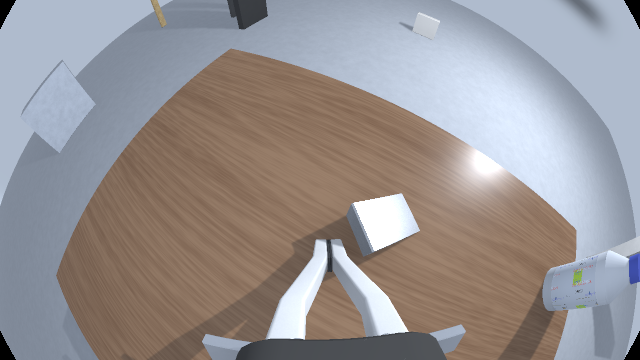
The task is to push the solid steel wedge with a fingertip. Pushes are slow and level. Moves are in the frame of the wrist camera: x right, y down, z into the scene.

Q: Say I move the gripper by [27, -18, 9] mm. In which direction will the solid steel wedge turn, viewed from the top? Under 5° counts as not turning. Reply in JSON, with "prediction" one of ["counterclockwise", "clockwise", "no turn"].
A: {"prediction": "clockwise"}
